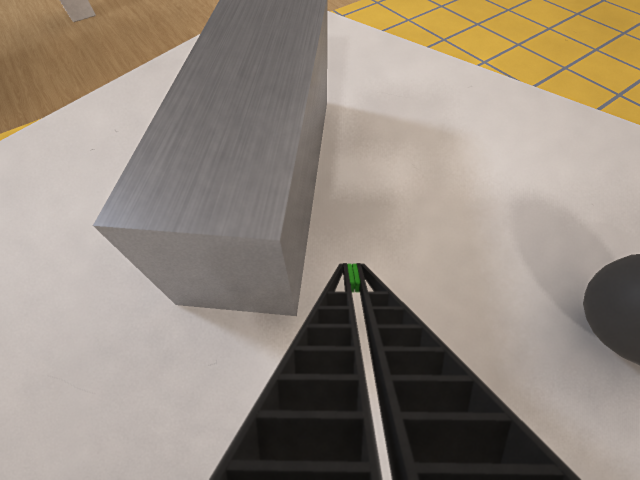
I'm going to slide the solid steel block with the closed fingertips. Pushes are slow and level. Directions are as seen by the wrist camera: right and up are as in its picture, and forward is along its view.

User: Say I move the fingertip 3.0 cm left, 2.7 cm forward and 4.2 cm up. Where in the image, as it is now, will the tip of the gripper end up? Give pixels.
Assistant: (283, 173)

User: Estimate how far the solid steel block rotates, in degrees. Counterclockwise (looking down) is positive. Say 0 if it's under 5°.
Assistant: -14

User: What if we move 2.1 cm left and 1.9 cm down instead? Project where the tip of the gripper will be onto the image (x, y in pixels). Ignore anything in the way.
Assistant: (297, 315)

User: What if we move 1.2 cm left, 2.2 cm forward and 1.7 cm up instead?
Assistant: (321, 226)

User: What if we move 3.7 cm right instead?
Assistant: (446, 267)

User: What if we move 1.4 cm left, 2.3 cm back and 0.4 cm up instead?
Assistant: (314, 260)

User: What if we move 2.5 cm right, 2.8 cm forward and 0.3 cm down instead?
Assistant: (399, 268)

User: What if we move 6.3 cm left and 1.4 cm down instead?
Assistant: (191, 302)
